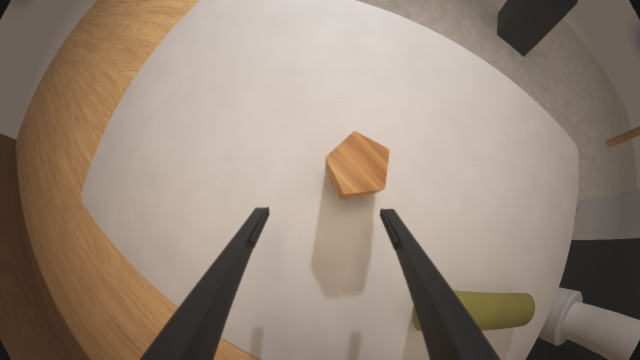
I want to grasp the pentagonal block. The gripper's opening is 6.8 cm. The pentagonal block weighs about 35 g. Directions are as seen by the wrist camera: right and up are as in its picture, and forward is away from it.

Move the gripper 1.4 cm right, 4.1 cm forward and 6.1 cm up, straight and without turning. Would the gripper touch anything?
Yes
